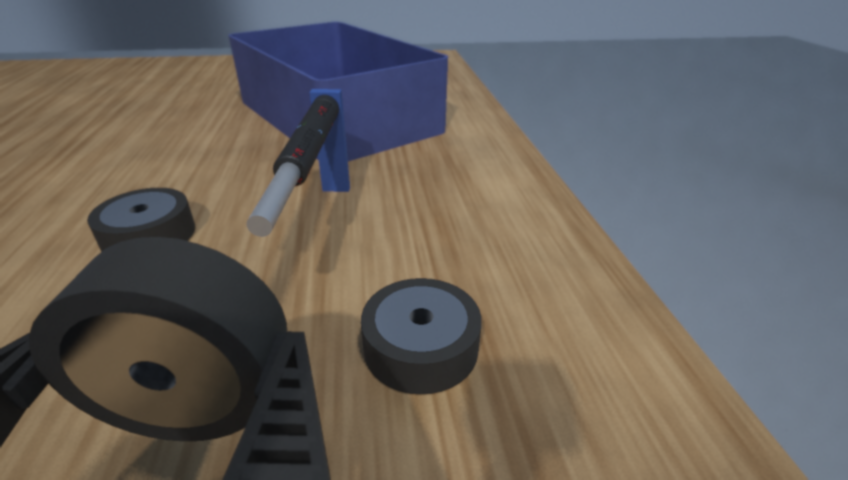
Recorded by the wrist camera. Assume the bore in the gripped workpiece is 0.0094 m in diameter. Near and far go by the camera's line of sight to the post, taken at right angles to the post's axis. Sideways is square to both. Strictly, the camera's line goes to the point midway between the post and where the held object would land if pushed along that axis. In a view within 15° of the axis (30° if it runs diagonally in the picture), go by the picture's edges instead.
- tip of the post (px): (259, 226)
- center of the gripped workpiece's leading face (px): (189, 316)
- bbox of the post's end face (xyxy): [246, 215, 272, 236]
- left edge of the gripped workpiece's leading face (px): (86, 271)
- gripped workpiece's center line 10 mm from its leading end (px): (169, 348)
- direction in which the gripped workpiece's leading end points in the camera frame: [0.02, -0.57, 0.82]
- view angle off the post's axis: 38°
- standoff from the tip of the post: 57.3 mm
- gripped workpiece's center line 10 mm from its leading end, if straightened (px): (169, 348)
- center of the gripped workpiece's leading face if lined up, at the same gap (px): (189, 350)
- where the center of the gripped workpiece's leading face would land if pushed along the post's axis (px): (262, 197)

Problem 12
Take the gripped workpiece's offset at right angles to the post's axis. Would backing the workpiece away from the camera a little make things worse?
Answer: No

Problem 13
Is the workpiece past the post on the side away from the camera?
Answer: No

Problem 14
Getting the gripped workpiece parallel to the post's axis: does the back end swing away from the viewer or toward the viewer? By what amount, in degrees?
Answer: 0°

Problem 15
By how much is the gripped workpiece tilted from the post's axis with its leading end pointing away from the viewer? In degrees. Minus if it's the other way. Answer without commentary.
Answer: 0
